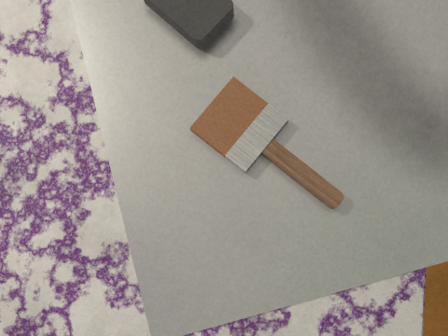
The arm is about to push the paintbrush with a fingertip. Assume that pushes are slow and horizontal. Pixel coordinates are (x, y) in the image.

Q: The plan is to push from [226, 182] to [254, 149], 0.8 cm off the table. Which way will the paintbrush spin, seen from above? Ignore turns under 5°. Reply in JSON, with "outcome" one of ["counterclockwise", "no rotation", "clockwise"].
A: {"outcome": "no rotation"}
